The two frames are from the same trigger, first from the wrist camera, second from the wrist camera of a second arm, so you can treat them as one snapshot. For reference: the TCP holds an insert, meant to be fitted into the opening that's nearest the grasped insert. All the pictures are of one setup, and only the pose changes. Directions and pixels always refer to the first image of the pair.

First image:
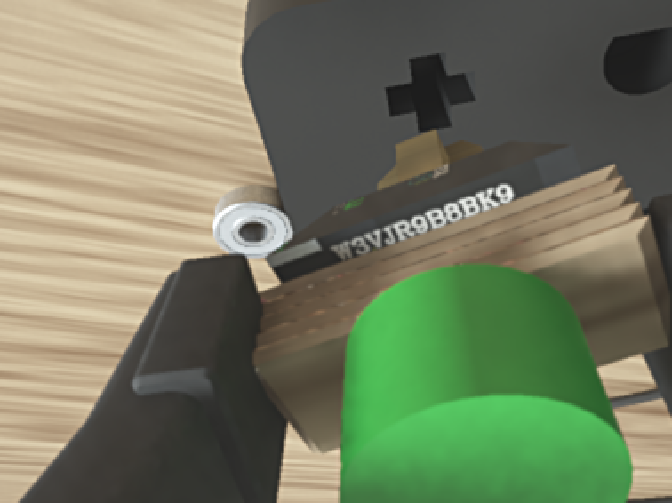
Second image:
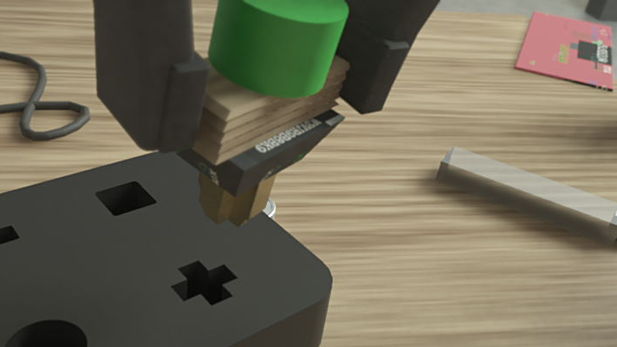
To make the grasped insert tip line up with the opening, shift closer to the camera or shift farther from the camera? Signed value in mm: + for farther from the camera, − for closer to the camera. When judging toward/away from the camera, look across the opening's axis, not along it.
+3.2

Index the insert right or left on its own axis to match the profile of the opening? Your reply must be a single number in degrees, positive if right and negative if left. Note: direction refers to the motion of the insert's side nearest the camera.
+15

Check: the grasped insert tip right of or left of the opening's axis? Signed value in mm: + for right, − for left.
-3.0

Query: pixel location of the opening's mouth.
(431, 94)

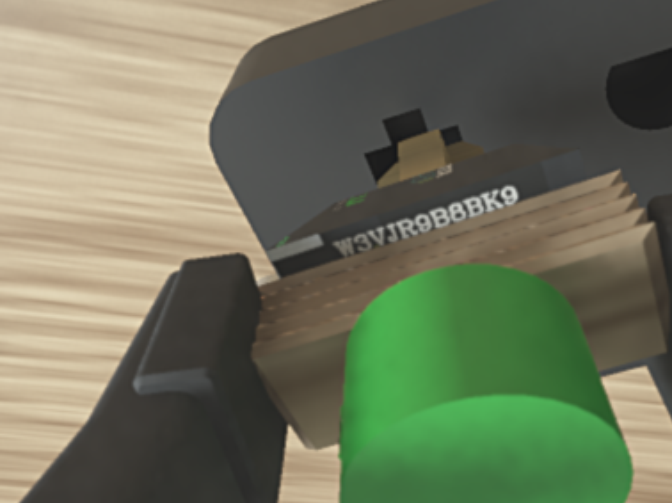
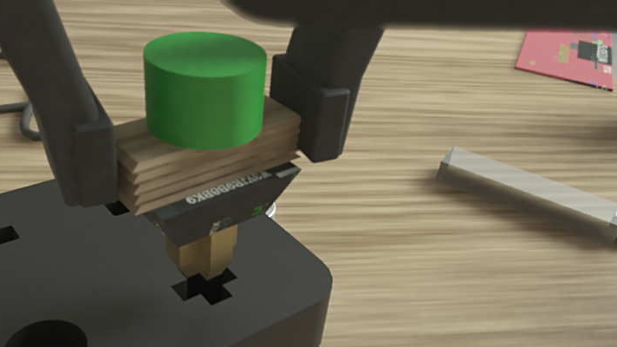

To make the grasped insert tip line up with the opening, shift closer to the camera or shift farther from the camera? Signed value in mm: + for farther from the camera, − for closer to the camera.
+3.5

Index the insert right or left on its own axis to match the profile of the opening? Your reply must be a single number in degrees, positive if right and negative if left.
+2

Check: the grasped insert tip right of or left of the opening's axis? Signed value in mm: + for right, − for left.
+2.4

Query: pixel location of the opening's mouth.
(416, 155)

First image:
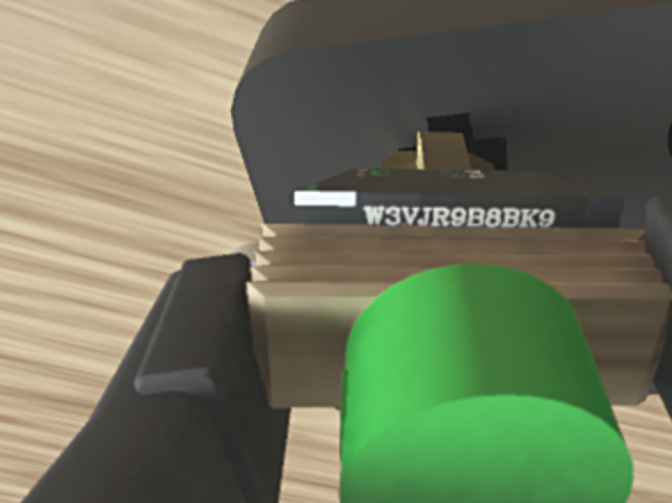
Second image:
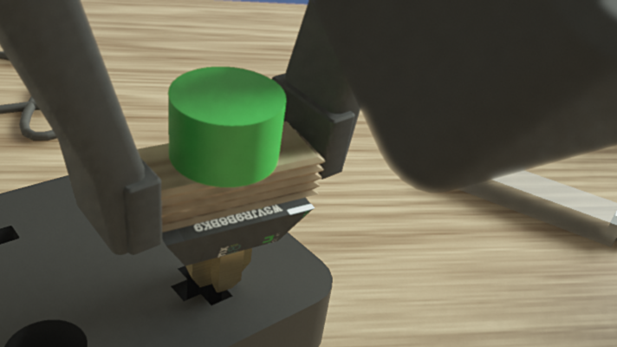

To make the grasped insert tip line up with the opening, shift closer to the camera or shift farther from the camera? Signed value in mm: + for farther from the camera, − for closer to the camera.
+0.6

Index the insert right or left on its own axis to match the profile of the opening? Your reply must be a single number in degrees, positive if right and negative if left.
-10

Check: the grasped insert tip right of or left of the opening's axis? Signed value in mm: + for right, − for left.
-2.9

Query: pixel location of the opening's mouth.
(453, 160)
